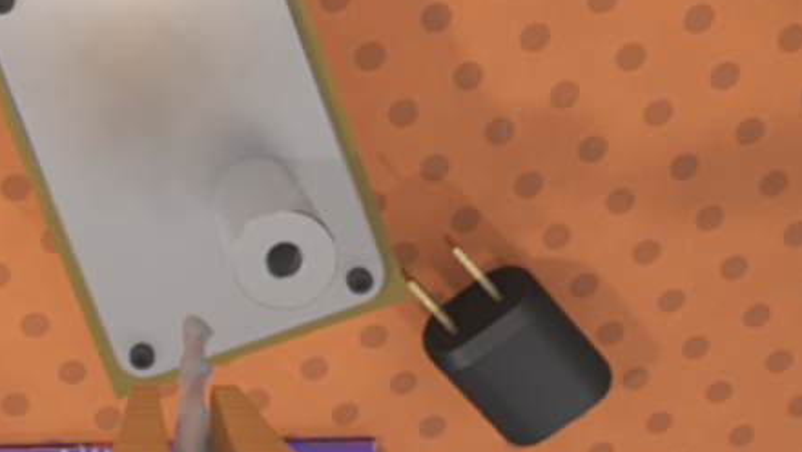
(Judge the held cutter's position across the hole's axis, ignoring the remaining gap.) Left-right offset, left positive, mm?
17 mm

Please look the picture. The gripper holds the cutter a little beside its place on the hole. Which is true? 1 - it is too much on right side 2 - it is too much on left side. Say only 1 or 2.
2

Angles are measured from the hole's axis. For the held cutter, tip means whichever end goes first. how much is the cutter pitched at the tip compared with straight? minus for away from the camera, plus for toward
-4°

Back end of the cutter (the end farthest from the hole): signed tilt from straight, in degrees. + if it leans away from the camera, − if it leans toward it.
-4°

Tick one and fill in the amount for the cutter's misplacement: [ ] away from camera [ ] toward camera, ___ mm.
Away from camera, 5 mm

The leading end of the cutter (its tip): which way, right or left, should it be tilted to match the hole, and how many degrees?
Left, 6°

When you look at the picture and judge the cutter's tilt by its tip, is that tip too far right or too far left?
The tip is too far right.

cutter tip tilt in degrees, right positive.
6
